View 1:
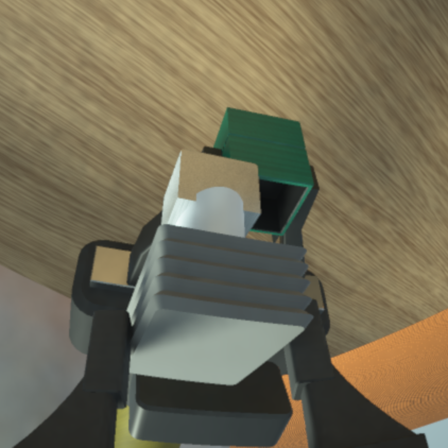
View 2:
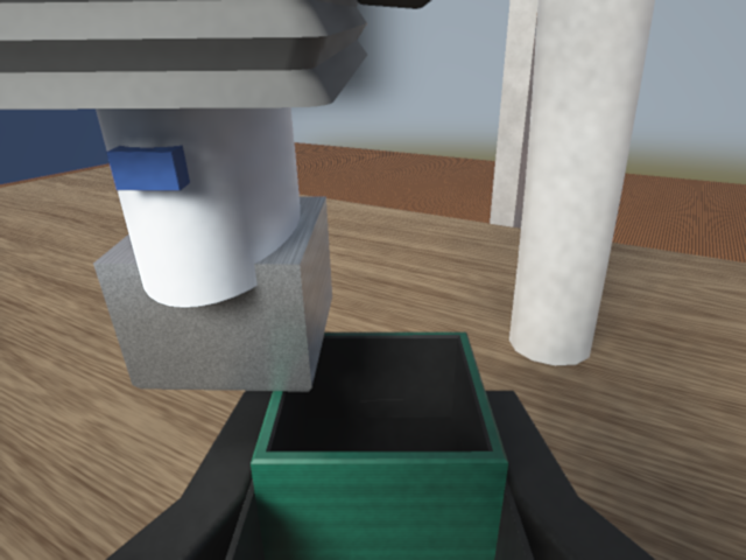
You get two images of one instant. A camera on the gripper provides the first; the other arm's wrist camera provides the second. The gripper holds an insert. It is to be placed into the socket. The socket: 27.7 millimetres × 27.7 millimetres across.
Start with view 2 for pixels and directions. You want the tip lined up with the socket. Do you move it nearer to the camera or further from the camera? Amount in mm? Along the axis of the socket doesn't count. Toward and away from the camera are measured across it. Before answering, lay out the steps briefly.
View 2: tip at (246, 341), socket at (379, 383)
View 1: tip at (208, 179), socket at (259, 206)
Let g be the gap along the axis, d the offset away from view 2's camera, and s the offset to the right in view 2
s ≈ -20.4 mm
In view 2 it looks 7.1 mm out along the axis: 0.81 g + 0.58 d + 0.1 s = 7.1
In view 1 it looks -11.1 mm out along the axis: 0.77 g - 0.63 d + 0.14 s = -11.1
Solving: g = 1.0 mm, d = 14.3 mm
Answer: 14.3 mm nearer

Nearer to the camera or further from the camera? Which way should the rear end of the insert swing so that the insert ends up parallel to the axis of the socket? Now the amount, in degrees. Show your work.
If it were straight, the insert would be seen about 60° from end-on
It's seen about 57° from end-on
Its rear end leans 60 - 57 = 3° nearer to the camera, so its tip points further from the camera
Answer: 3° further

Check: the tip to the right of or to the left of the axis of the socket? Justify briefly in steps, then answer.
Tip at (246, 341), socket at (379, 383)
Gap along the axis ≈ 1.0 mm
Pushed straight in, it lands at (247, 346)
Its miss has a component of 128.3 px to the left
Scale that way ≈ 6.3 px/mm
Offset = 128.3 / 6.3 = 20.4 mm
Answer: left

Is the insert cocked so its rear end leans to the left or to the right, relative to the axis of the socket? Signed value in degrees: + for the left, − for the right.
1

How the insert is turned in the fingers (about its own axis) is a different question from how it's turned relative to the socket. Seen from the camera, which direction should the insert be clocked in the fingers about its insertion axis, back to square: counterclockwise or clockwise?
counterclockwise

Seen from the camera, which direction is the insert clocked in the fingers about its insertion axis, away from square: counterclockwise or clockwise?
clockwise
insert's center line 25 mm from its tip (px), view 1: (207, 239)
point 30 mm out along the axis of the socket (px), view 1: (265, 274)
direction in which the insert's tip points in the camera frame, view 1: [0.07, -0.74, 0.67]
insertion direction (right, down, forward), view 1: [0.05, -0.70, 0.71]
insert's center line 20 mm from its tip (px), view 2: (228, 231)
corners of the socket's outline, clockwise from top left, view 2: (300, 336), (457, 336), (489, 449), (269, 449)
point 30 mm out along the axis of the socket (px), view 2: (378, 186)
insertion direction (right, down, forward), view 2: [0.00, 0.90, 0.43]
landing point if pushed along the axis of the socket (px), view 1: (208, 177)
